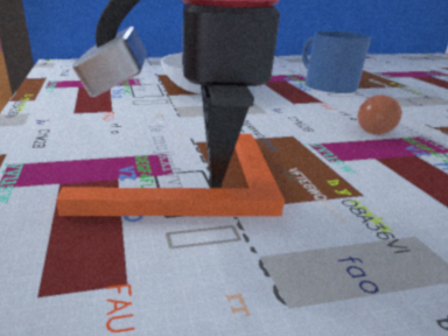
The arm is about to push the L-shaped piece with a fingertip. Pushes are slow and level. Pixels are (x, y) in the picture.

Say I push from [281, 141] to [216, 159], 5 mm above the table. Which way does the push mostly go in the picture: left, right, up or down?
left

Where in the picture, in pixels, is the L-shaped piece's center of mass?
[208, 184]

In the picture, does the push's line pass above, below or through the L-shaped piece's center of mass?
Above it

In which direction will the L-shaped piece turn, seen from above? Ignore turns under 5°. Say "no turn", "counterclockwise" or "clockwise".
counterclockwise
